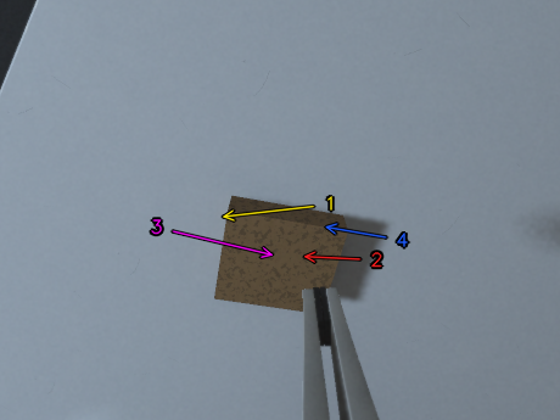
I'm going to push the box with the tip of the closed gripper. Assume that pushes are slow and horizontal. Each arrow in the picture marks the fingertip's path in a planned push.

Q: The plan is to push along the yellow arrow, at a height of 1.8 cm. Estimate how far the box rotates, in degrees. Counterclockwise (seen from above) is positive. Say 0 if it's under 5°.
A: 13

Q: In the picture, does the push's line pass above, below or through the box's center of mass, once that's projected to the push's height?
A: Above it

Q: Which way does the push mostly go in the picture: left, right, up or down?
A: left

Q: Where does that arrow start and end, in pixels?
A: From (313, 206) to (223, 216)
